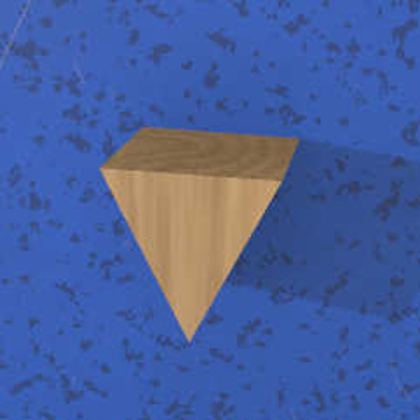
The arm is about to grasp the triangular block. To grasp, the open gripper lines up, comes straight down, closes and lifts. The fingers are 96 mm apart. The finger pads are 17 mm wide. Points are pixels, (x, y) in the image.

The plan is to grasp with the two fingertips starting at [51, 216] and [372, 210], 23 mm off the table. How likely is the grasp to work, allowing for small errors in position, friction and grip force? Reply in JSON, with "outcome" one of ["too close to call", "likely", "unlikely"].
{"outcome": "too close to call"}
